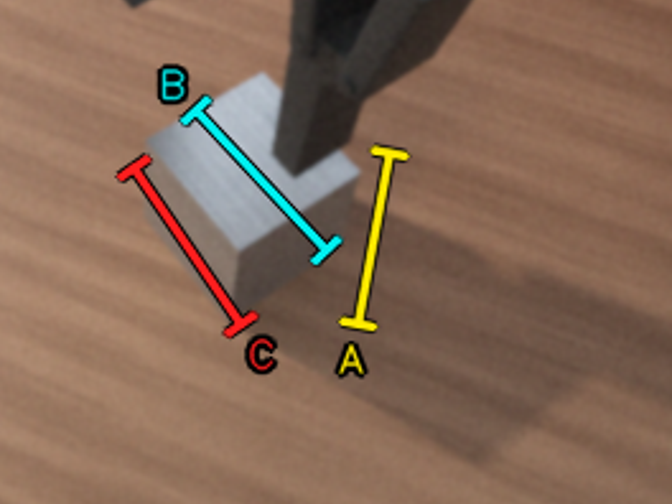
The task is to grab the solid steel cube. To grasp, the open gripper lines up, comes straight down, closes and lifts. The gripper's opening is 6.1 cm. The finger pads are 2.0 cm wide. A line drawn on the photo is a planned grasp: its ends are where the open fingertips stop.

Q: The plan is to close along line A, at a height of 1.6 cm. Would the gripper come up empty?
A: Yes.
